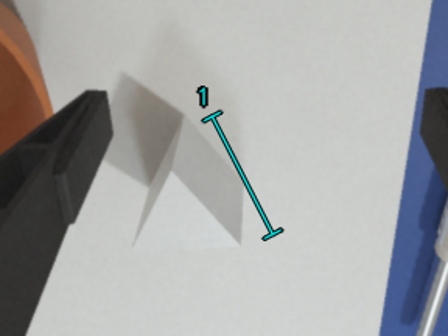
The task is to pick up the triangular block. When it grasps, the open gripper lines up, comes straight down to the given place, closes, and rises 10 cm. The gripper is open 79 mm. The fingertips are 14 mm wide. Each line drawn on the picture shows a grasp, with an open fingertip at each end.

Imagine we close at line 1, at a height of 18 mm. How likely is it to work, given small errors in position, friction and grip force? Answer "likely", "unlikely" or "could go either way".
unlikely
